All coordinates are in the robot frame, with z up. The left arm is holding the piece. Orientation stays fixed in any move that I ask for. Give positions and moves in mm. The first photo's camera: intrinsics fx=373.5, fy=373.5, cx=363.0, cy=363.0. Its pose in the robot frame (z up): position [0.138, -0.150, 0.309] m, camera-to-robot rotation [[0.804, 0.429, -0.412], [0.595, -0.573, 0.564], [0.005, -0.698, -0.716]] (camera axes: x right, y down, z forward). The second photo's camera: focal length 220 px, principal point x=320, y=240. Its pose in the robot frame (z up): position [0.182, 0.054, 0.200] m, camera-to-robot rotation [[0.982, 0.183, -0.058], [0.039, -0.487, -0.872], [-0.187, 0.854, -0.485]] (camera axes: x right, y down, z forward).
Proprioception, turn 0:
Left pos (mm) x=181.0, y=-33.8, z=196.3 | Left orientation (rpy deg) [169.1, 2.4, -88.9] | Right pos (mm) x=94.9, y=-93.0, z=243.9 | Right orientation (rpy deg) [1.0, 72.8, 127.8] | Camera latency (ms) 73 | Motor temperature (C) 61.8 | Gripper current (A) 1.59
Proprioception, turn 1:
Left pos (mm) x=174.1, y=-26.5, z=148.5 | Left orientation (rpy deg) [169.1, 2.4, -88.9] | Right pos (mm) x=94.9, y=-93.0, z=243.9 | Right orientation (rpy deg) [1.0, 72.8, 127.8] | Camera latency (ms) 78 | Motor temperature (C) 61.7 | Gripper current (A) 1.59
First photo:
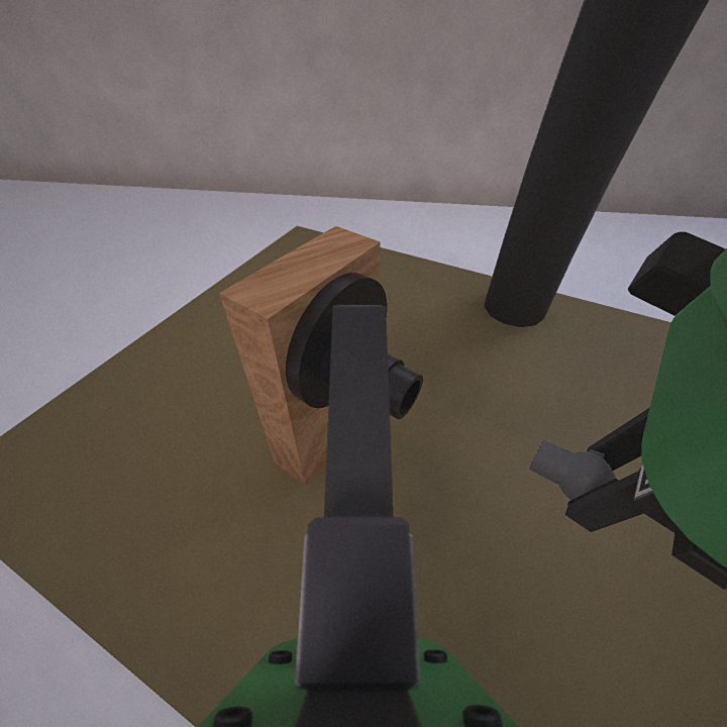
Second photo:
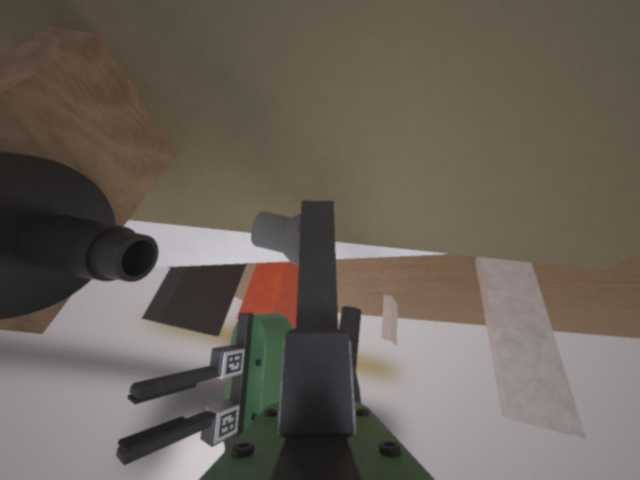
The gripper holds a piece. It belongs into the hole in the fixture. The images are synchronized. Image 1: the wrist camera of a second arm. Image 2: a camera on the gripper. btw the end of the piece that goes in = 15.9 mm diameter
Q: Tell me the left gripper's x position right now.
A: 174.1 mm

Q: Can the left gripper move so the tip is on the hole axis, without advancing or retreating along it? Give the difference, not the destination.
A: x=0.0, y=-19.5, z=17.8
